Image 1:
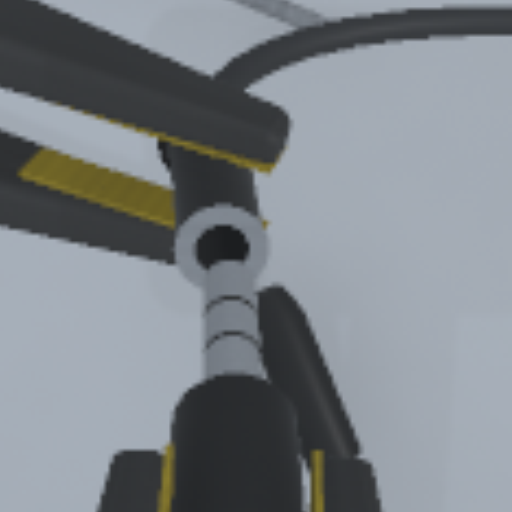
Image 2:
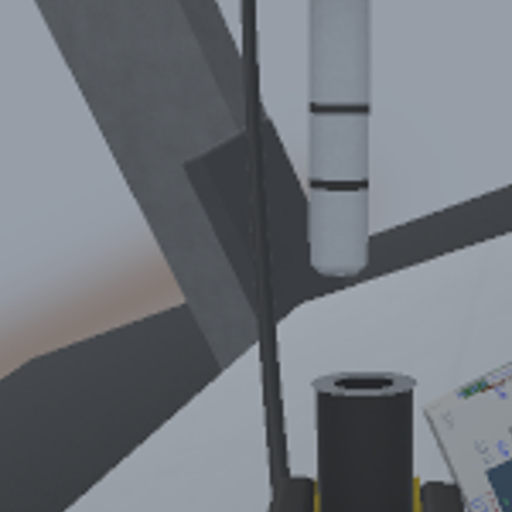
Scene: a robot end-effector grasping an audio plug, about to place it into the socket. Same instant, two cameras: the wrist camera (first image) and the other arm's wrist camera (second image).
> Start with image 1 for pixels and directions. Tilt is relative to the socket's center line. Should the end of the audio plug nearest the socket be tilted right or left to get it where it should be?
left
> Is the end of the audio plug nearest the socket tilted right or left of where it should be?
right
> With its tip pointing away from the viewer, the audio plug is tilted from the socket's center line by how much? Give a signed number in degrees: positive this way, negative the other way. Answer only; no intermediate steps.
-1
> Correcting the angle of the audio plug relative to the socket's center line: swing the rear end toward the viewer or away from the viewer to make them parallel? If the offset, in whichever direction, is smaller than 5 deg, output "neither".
neither
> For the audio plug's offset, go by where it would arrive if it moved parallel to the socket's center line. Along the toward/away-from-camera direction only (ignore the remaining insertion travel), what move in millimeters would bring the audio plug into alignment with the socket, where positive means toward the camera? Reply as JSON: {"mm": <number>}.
{"mm": -3}
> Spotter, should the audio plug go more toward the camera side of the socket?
No
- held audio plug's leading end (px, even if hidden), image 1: (229, 279)
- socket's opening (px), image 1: (221, 249)
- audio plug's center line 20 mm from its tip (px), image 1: (232, 372)
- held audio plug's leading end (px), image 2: (338, 271)
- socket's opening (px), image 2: (364, 383)
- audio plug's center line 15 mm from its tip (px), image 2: (339, 127)
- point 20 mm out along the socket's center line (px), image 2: (362, 201)
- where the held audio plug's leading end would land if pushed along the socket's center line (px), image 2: (340, 384)
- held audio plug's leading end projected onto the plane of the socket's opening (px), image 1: (222, 230)
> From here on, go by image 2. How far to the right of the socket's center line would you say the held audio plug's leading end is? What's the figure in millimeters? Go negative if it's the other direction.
-3
